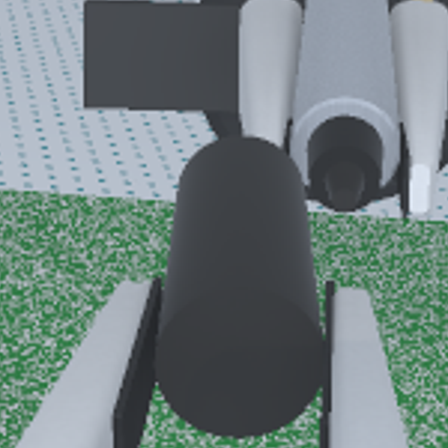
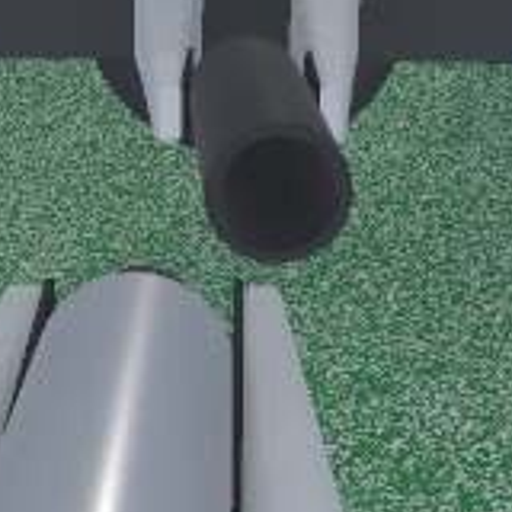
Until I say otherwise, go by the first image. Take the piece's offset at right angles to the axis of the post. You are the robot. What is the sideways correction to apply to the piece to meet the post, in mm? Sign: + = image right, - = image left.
+14 mm
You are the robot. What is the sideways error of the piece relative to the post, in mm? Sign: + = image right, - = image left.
-14 mm
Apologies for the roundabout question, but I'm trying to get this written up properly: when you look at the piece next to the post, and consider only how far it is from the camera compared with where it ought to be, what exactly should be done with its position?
Move it farther from the camera
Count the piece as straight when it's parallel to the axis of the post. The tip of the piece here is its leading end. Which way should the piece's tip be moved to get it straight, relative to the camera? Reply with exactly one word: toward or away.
toward
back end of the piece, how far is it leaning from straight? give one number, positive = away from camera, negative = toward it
-3°
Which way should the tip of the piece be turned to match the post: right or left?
Right
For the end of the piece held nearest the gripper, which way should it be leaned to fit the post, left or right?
left
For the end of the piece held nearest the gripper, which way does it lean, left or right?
right
